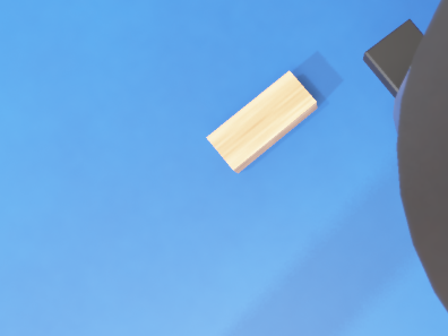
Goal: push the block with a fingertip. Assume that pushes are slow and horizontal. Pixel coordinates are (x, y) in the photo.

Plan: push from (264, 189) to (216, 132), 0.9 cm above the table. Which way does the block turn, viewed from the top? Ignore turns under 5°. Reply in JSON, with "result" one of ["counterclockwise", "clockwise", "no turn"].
{"result": "clockwise"}
